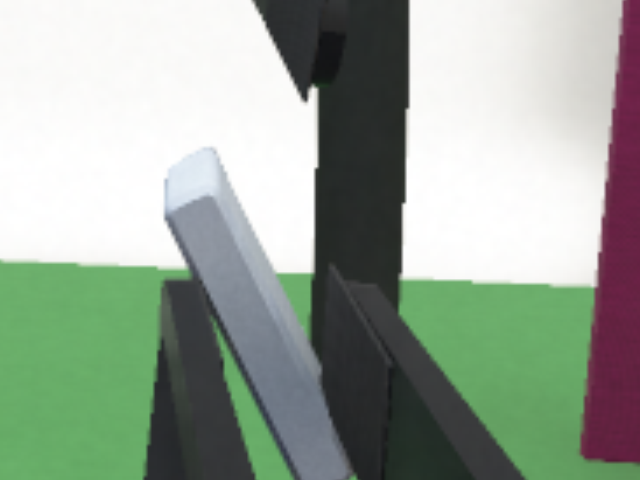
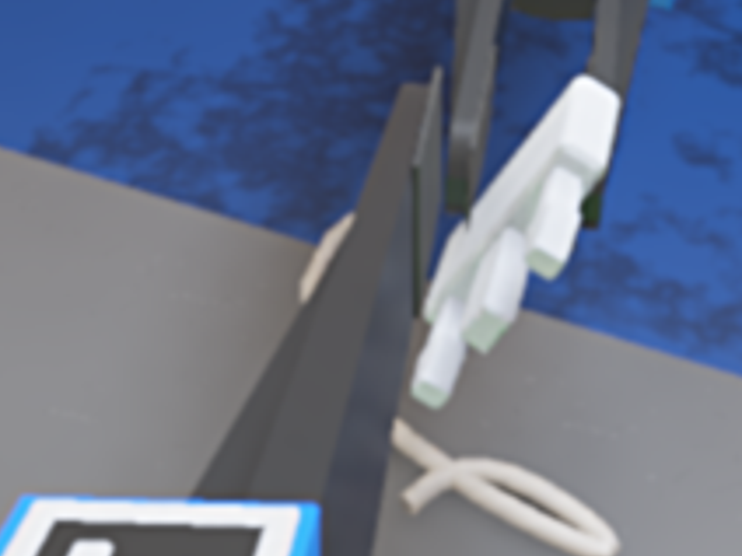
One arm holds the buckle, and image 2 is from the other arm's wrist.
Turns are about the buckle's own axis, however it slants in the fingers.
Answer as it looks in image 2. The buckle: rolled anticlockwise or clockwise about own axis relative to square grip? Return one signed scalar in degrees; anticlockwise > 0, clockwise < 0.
-28
